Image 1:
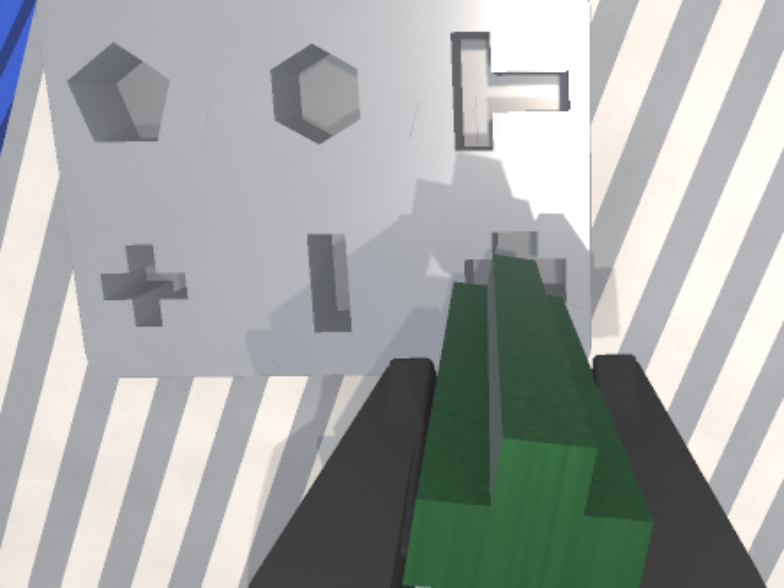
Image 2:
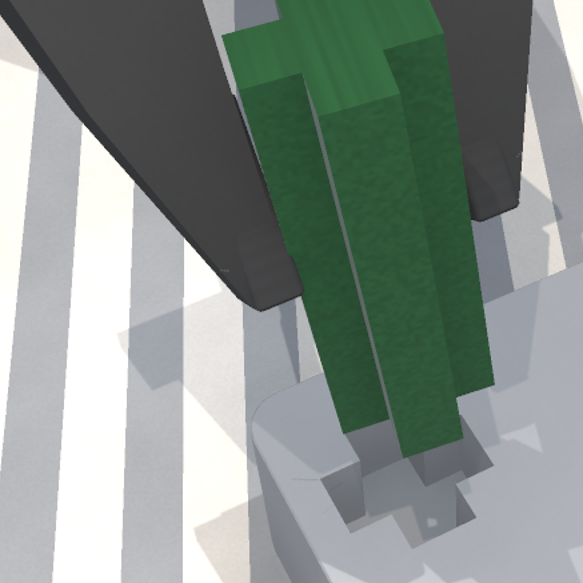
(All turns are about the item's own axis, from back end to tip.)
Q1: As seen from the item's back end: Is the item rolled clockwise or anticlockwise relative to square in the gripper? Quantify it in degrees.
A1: 11° clockwise
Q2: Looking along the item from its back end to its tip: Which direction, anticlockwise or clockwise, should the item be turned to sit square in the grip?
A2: Anticlockwise
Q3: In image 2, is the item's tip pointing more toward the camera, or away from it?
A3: Away
